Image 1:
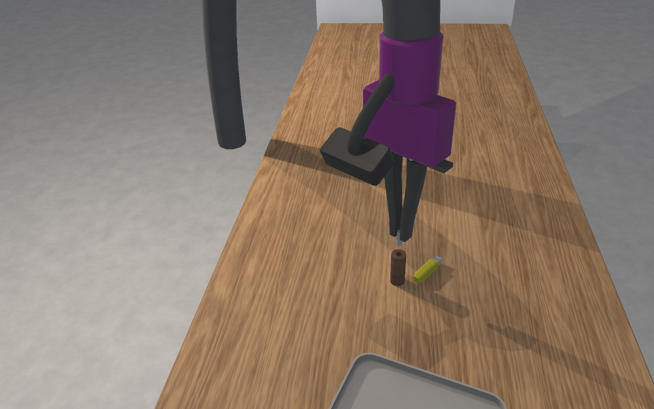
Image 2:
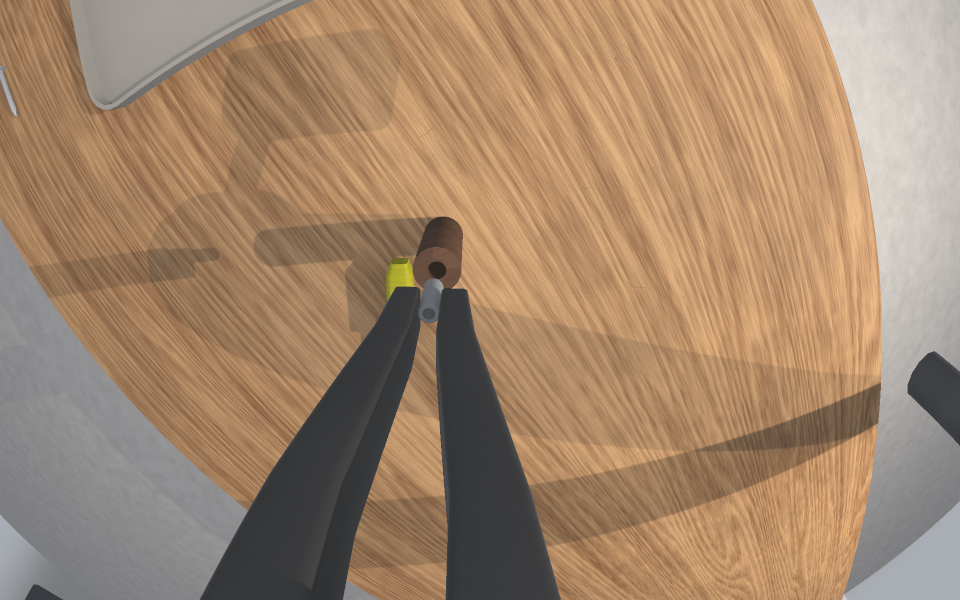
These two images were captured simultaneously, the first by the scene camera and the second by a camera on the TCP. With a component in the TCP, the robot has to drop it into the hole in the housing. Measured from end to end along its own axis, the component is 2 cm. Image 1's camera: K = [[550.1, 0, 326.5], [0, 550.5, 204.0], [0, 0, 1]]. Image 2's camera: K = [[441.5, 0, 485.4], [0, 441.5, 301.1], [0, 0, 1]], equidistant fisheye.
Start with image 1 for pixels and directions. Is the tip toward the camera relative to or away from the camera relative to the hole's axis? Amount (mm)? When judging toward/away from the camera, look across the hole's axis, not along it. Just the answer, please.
Toward, 0.1 mm
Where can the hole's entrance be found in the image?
(398, 254)
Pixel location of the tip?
(399, 244)
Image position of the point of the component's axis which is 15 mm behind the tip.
(399, 234)
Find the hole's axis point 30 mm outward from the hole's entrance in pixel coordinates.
(399, 235)
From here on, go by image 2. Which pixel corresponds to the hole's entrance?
(436, 270)
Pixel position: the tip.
(433, 287)
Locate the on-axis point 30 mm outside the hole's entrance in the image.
(430, 305)
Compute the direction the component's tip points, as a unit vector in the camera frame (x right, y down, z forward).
[-0.03, -0.43, 0.90]
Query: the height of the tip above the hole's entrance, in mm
16.2 mm
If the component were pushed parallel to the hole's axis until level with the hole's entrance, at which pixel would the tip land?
(436, 269)
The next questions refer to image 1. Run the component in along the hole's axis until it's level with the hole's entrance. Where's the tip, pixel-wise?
(398, 254)
